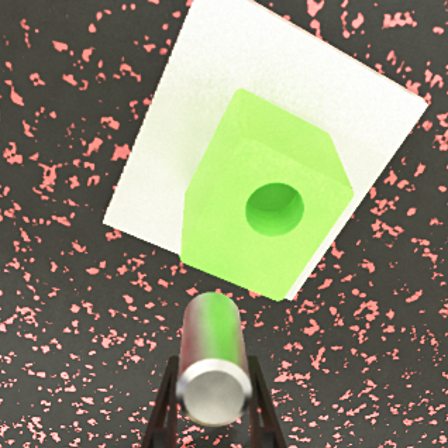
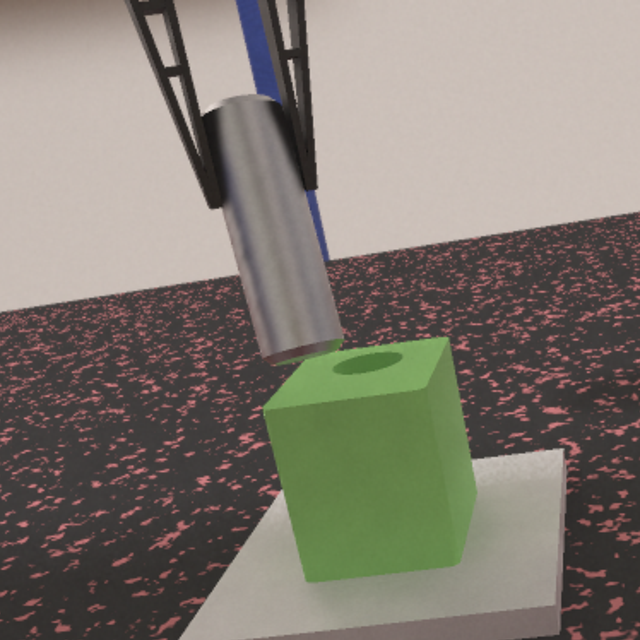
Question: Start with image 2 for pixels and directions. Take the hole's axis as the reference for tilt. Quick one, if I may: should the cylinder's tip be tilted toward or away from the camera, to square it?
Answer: Away

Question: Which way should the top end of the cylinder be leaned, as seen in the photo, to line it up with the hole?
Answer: Right

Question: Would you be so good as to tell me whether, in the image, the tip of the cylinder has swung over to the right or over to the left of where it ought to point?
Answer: It has swung 2.4° over to the right.

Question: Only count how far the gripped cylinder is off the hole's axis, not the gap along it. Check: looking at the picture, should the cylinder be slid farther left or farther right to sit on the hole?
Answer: Farther right

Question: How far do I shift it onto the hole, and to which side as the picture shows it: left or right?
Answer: 14.5 mm to the right

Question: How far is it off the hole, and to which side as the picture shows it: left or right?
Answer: 14.5 mm to the left

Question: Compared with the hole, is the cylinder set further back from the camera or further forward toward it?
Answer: Further forward

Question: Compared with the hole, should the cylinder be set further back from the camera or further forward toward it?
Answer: Further back

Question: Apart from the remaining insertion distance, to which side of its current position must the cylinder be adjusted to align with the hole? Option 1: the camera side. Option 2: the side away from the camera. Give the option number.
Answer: 2
